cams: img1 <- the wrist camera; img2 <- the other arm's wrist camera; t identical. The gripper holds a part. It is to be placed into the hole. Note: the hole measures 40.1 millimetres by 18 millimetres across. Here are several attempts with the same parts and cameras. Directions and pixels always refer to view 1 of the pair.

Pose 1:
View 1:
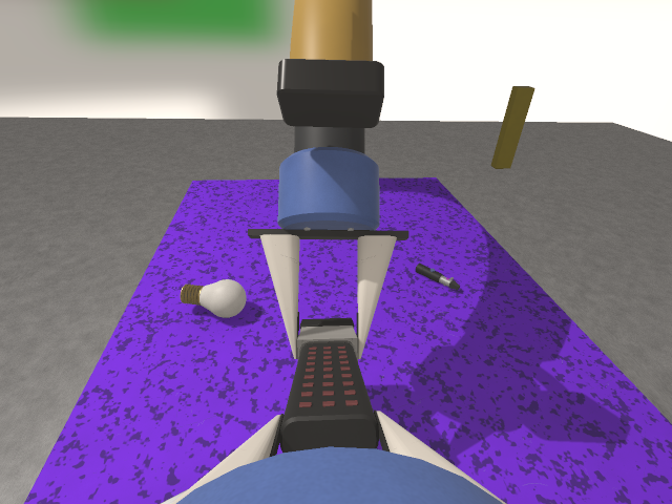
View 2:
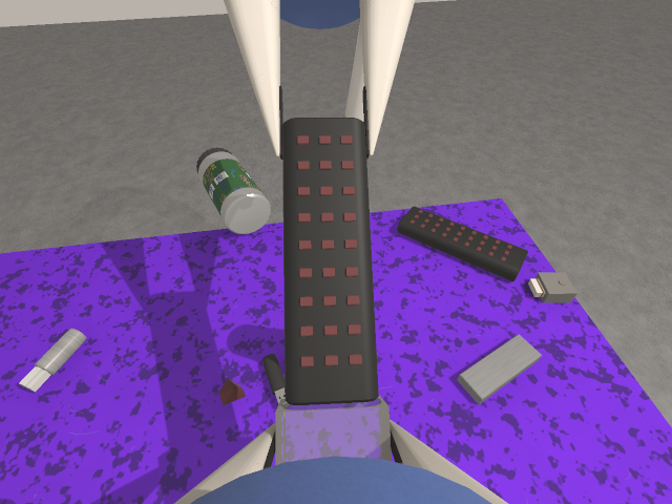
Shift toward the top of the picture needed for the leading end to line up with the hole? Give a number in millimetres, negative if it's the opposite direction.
0.0

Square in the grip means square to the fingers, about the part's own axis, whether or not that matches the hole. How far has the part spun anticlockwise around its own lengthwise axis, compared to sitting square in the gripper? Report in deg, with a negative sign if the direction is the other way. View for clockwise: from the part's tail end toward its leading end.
0.0

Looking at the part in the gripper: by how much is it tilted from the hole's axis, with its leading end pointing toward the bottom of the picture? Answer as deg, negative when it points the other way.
0.0
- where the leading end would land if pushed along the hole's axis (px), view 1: (327, 354)

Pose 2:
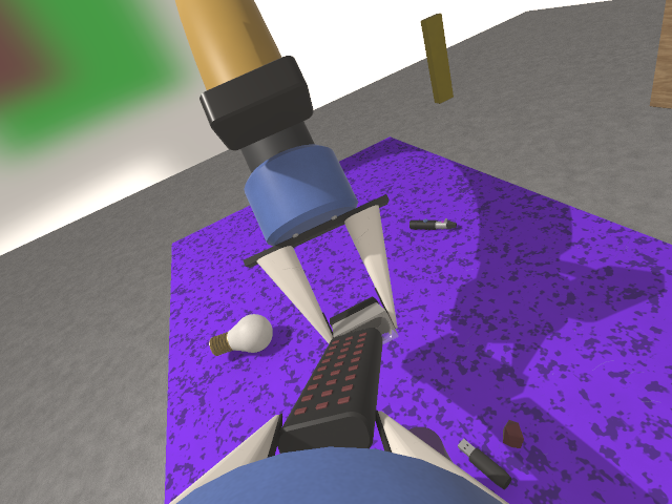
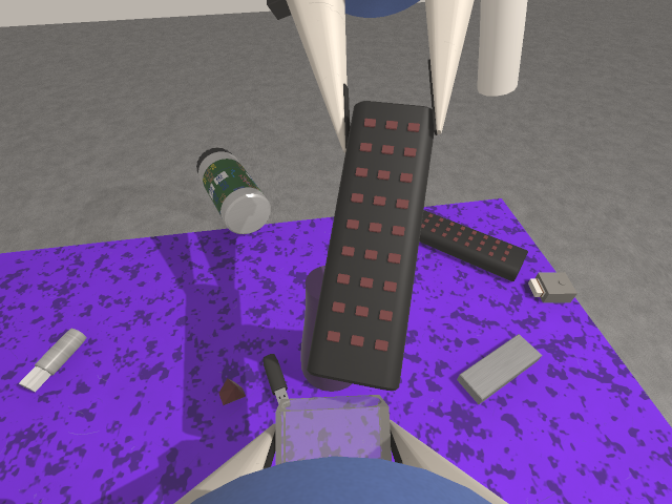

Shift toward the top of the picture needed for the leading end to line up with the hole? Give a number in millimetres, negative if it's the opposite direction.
2.6

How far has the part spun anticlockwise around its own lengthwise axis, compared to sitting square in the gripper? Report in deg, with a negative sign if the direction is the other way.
16.8

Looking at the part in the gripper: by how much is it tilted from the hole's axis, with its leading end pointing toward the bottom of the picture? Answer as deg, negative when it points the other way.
-4.6
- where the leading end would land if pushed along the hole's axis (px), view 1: (354, 340)

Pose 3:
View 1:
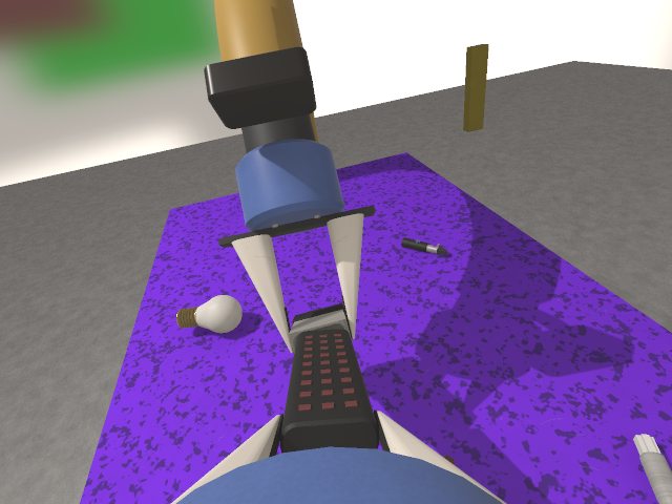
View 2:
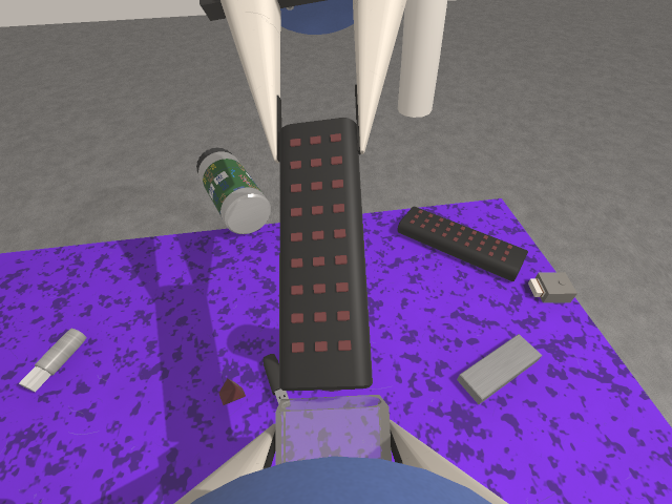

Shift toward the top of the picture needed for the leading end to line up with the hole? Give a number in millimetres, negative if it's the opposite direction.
-1.2

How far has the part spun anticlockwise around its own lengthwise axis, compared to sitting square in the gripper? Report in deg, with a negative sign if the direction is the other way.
1.6

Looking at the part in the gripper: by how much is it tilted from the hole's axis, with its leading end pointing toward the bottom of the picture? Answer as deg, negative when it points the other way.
-5.3
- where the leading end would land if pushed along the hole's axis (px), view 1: (323, 339)

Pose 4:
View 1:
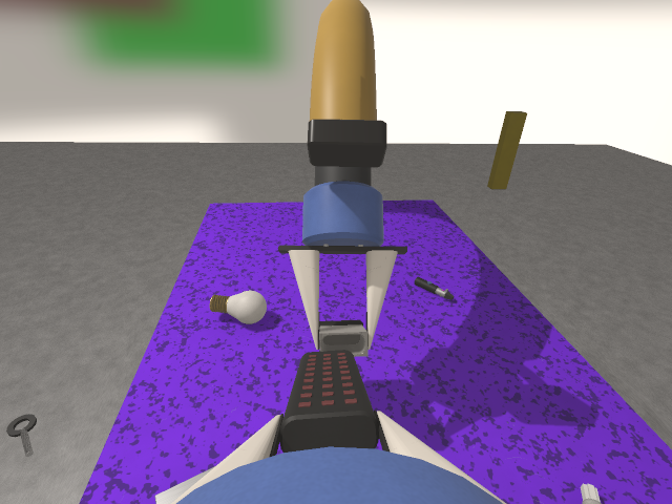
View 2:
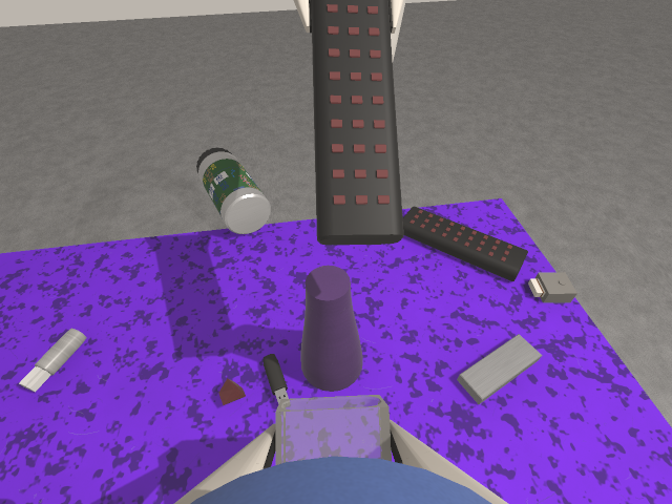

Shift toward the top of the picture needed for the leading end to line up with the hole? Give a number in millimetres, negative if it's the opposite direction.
0.2

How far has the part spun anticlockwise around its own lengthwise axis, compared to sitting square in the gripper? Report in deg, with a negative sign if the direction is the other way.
1.8

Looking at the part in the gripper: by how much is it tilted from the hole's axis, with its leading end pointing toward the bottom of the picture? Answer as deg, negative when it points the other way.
0.0
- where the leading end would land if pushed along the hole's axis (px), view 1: (327, 345)

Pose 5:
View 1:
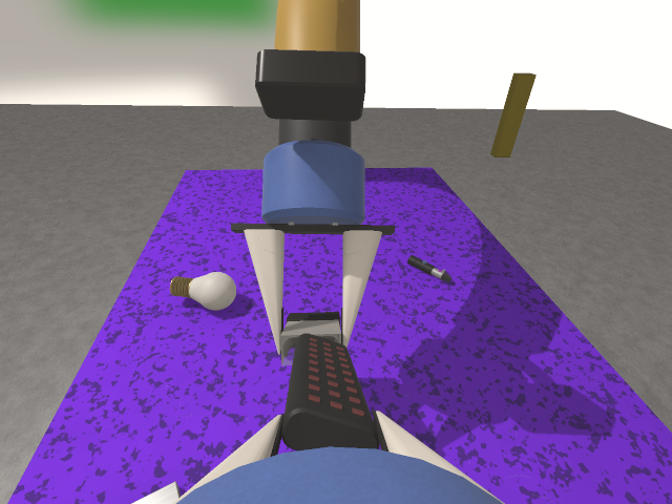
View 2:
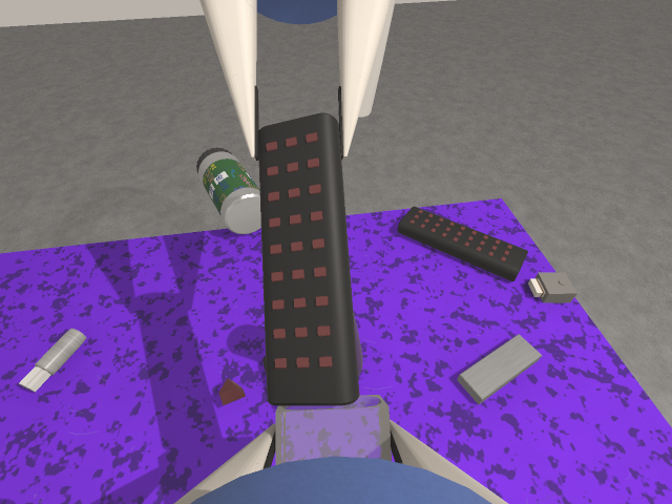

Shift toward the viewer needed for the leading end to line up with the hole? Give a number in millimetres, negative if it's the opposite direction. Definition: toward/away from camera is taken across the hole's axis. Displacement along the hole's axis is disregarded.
-0.8

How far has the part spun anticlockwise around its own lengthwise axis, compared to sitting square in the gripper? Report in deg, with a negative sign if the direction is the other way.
-20.3

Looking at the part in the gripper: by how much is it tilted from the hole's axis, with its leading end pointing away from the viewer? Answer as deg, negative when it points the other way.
0.0
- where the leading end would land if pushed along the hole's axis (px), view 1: (321, 349)

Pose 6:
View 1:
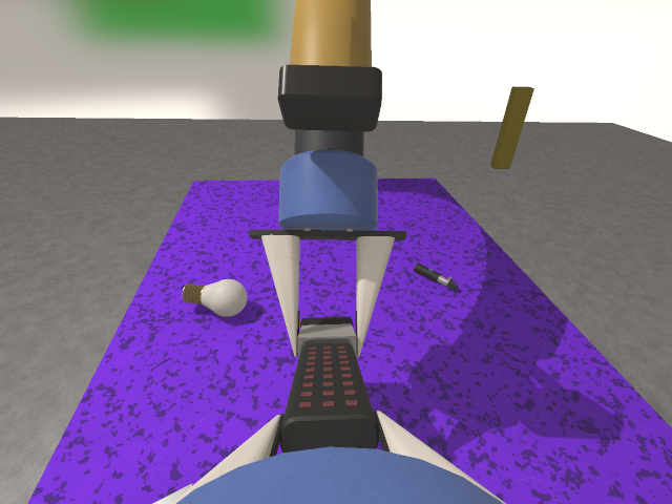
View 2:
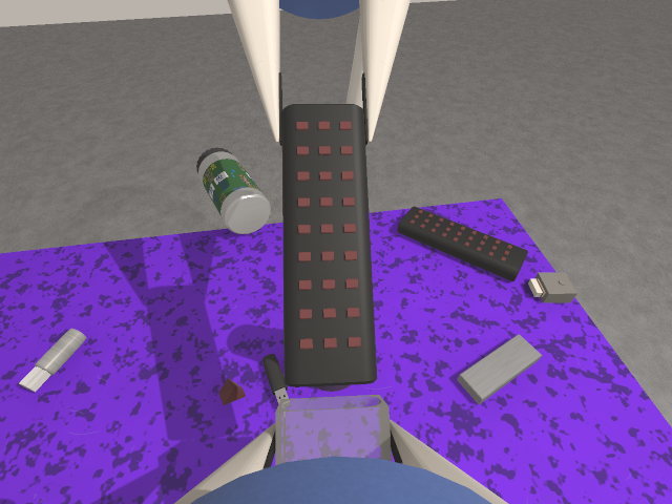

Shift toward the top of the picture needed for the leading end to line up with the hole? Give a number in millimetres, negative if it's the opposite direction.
0.0

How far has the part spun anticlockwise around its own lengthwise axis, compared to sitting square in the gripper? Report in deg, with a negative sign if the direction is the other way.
0.0

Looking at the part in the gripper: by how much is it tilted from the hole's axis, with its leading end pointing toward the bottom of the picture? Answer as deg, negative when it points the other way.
0.0
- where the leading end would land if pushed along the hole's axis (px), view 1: (327, 351)
